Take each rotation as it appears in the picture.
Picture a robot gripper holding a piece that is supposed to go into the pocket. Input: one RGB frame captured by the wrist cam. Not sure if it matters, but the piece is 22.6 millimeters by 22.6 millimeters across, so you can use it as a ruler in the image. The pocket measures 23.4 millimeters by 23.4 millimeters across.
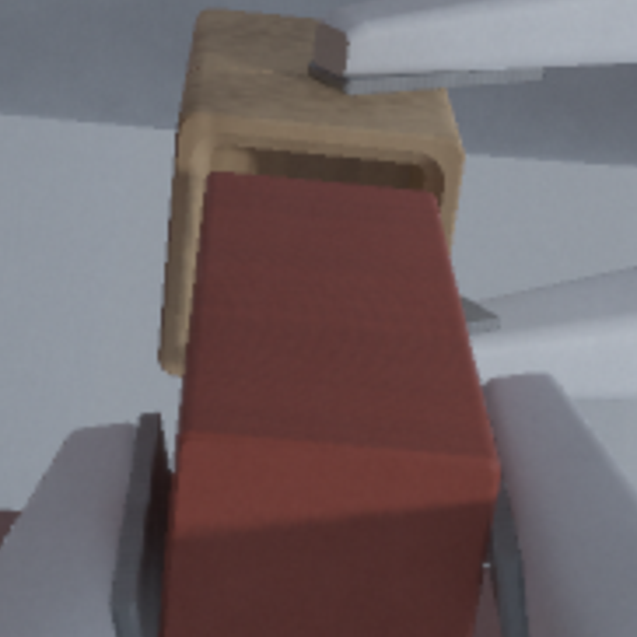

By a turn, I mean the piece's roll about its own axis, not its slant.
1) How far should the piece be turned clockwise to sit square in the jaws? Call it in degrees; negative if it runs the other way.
-14
